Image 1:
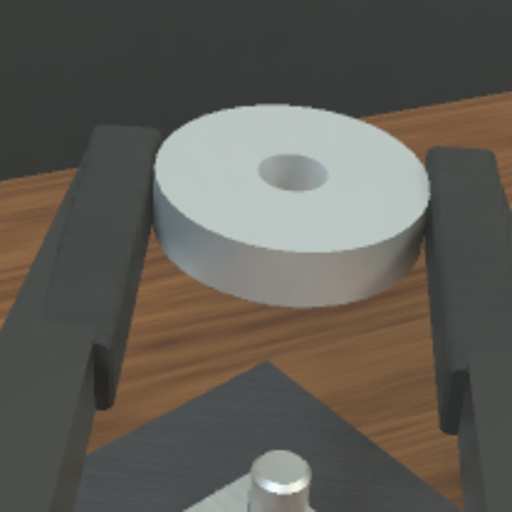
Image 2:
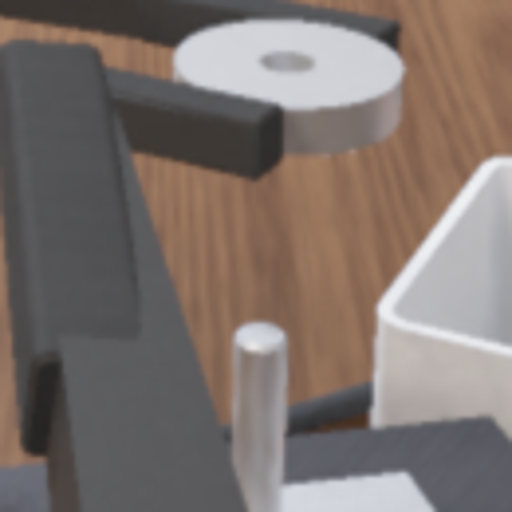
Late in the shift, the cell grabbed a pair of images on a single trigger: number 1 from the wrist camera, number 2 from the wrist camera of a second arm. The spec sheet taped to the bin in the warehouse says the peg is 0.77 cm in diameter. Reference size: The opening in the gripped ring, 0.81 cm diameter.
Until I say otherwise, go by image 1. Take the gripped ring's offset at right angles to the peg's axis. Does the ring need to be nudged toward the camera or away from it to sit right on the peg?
Toward it
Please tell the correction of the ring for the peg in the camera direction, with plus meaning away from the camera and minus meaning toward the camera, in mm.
-1 mm
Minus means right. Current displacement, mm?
3 mm
